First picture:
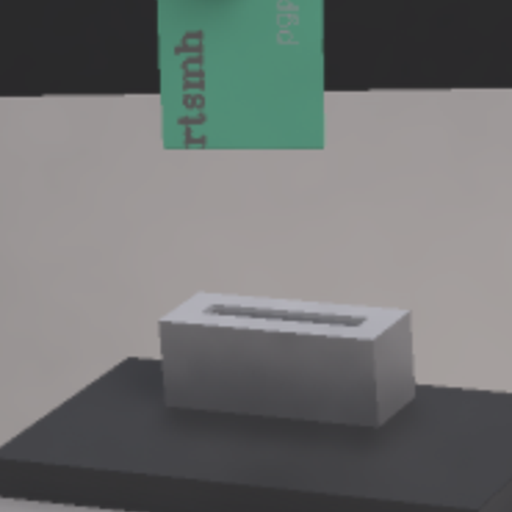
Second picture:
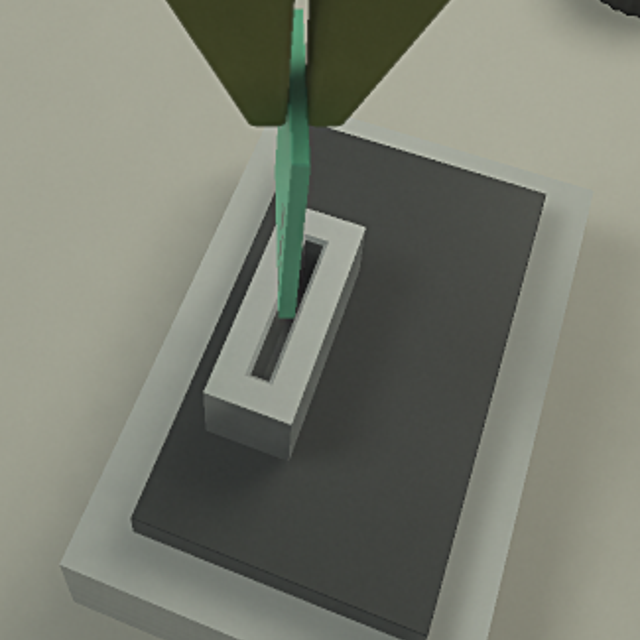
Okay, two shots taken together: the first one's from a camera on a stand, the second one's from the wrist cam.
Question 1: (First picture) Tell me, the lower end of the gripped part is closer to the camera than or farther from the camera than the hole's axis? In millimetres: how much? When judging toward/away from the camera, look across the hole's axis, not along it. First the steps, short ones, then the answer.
The first picture: leading end at x=244, y=147, hole at x=284, y=315
The second picture: leading end at x=284, y=239, hole at x=288, y=305
Let g be the gap along the axis, d the offset away from the first picture's camera, and s the offset to the right in the first picture
s ≈ -4.1 mm
In the first picture it looks 25.4 mm out along the axis: 0.95 g + 0.32 d = 25.4
In the second picture it looks -1.1 mm across the axis (right is positive): -0.98 d - 0.18 s = -1.1
Solving: g = 26.1 mm, d = 1.9 mm
So: 1.9 mm farther

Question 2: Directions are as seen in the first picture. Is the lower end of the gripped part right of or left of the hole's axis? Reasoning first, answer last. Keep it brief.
Leading end at x=244, y=147, hole at x=284, y=315
Gap along the axis ≈ 26.2 mm
Pushed straight in, it lands at x=256, y=313
Its miss has a component of 26.9 px left
Scale that way ≈ 6.64 px/mm
Offset = 26.9 / 6.64 = 4.1 mm
So: Left

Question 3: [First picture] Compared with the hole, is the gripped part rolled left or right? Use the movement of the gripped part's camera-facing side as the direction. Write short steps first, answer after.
Across its leading end, its midline runs from x=163, y=147 to x=324, y=147
Matched to the hole, that would run from x=172, y=138 to x=317, y=156
So it's rolled about 21° right
So: Right

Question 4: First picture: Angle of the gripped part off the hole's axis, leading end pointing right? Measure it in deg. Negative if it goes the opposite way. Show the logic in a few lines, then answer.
Leading end at x=244, y=147
20 mm back along its center line: x=240, y=17
If it were straight, that would be at x=234, y=16
The difference has a component of 6.0 px right
At about 6.82 px/mm, that's 6.0 / 6.82 = 0.9 mm
Its rear end leans asin(0.9 / 20) = 3° that way, so its leading end points left
So: -3
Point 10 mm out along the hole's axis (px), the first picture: x=279, y=252
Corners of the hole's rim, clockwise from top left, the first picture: x=205, y=312, x=214, y=305, x=363, y=318, x=355, y=325
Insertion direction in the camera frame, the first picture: [0.05, 0.94, 0.34]
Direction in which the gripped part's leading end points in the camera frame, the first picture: [0.01, 0.93, 0.36]
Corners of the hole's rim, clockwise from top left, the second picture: x=306, y=237, x=323, y=243, x=269, y=379, x=250, y=373
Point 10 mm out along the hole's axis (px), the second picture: x=290, y=273
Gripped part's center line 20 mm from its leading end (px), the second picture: x=292, y=147
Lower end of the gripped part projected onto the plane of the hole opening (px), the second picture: x=279, y=330

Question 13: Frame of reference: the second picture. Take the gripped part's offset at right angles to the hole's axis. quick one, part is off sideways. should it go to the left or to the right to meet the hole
to the right
